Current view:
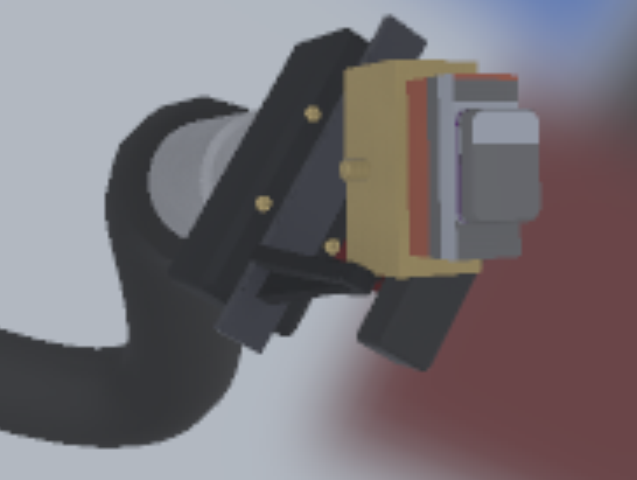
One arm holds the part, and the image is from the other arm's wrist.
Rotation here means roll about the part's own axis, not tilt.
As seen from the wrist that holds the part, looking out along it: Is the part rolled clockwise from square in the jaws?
Yes
